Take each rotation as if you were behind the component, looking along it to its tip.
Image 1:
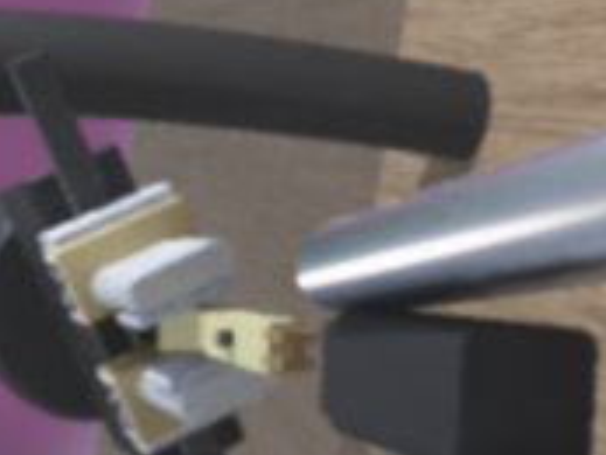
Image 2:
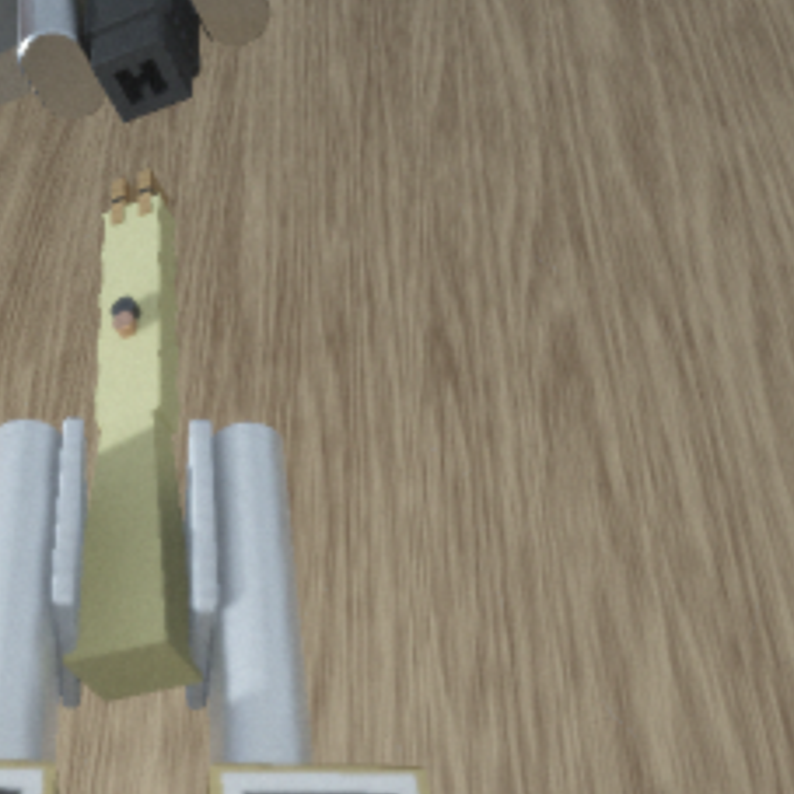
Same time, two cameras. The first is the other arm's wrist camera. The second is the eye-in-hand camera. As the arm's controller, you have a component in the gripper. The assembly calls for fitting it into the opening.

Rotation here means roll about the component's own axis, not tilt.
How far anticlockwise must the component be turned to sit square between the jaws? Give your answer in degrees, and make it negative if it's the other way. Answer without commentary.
-26
